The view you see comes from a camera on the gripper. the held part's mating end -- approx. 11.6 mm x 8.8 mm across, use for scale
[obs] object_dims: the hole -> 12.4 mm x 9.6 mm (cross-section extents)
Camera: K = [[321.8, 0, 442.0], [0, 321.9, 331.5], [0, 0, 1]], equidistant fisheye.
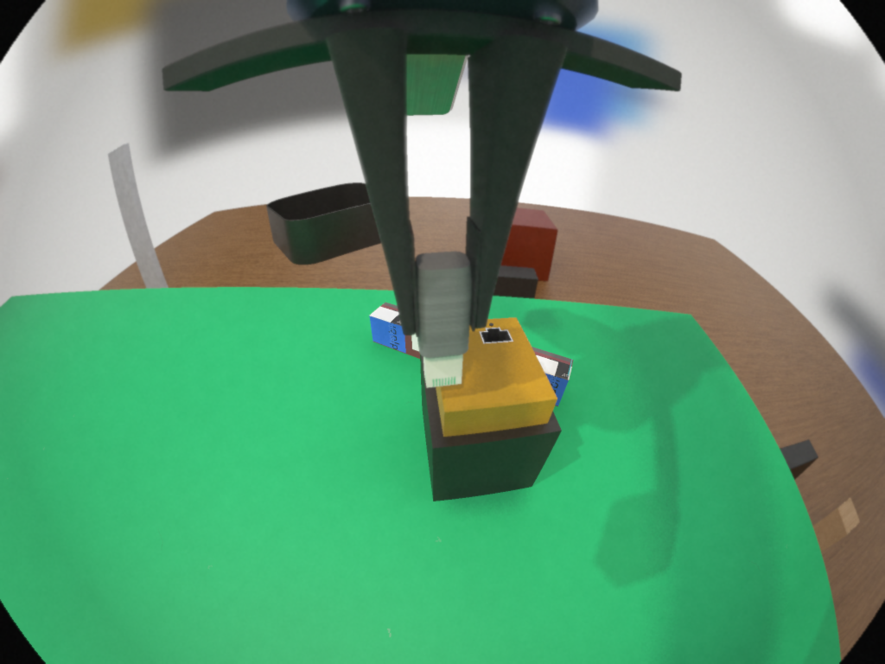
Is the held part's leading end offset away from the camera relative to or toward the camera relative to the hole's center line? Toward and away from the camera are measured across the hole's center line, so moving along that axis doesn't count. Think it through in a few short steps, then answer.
Lower end at (442, 379), hole at (496, 336)
Gap along the axis ≈ 8.3 mm
Pushed straight in, it lands at (442, 395)
Its miss has a component of 63.8 px toward the camera
Scale that way ≈ 1.7 px/mm
Offset = 63.8 / 1.7 = 37.5 mm
Answer: toward

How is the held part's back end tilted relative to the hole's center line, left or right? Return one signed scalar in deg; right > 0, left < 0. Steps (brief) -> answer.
Lower end at (442, 379)
30 mm back along its center line: (442, 304)
If it were straight, that would be at (444, 303)
The difference has a component of 1.9 px left
At about 3.56 px/mm, that's 1.9 / 3.56 = 0.5 mm
Its back end leans asin(0.5 / 30) = 1° that way, so its lower end points right
Answer: -1
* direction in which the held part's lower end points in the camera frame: [0.00, 0.79, 0.61]
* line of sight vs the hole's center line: 53°
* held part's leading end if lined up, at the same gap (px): (498, 321)
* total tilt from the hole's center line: 1°
